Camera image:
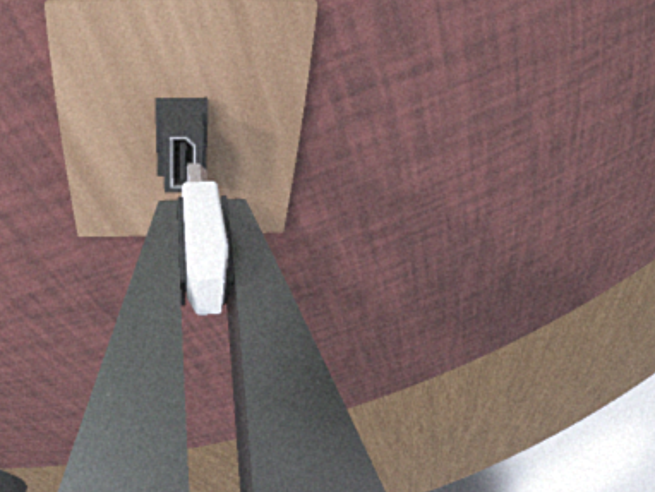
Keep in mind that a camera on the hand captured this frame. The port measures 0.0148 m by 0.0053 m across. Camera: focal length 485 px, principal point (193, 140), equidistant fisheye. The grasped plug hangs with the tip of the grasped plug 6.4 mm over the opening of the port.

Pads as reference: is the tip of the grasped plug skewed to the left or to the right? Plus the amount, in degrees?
0 deg
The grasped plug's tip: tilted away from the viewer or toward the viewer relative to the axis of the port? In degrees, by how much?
away, 2 deg
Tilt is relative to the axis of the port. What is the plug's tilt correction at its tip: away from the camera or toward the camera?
The tip needs 2° toward the camera.
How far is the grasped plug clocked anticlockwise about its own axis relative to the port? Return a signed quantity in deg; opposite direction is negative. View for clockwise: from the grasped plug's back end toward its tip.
0
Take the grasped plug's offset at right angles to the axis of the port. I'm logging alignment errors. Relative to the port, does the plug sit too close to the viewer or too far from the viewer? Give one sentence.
It sits too far from the viewer.
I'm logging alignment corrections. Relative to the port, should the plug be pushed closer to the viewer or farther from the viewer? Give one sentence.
It should be pushed closer to the viewer.
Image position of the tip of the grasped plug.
(196, 186)
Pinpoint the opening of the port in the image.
(182, 163)
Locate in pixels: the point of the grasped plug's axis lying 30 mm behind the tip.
(206, 275)
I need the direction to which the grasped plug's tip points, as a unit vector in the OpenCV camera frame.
[-0.06, -0.51, 0.86]
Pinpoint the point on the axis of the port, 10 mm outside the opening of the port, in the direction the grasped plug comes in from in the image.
(184, 187)
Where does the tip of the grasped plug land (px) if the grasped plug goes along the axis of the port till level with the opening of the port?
(195, 171)
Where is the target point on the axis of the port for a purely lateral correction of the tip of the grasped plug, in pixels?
(183, 178)
